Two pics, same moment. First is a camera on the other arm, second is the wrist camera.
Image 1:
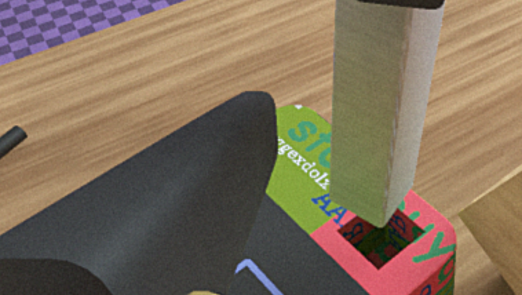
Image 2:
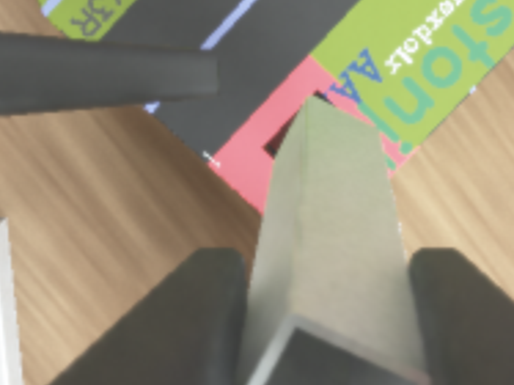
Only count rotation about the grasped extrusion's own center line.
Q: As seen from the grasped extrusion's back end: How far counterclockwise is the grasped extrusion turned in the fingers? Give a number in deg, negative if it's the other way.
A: -27
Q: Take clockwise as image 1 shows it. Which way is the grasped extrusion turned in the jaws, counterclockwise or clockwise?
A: Clockwise
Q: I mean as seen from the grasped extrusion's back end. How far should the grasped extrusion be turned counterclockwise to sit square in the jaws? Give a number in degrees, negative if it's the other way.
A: 27
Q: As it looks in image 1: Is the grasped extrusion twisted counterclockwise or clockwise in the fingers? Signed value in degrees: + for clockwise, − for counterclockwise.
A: 27
